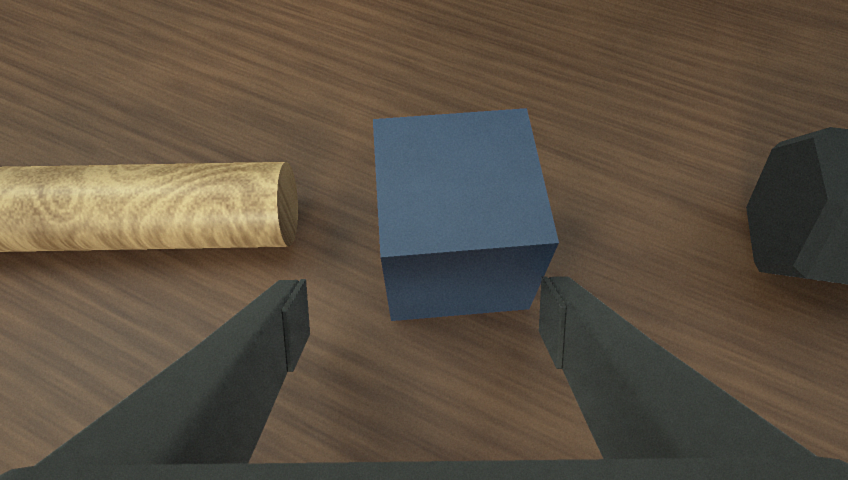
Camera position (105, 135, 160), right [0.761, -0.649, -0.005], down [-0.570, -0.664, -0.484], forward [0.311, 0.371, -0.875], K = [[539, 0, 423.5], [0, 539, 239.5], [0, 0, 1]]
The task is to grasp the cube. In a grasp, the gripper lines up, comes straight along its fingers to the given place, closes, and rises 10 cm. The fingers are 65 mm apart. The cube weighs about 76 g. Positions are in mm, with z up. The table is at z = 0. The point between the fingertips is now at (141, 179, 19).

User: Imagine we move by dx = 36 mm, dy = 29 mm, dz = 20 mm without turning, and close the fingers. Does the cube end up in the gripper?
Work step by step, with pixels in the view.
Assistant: Open fingertips: (340, 134) and (564, 132)
Their height above the table: 38 mm
Way in: clear.
The fingers overlap it by 16 mm from their tips.
Width at the pads: 44 mm
Once gripped, the pads press on it head-on.
Weight: about 76 g
Center of mass: (455, 219)
The pads can hold that.
Answer: Yes.
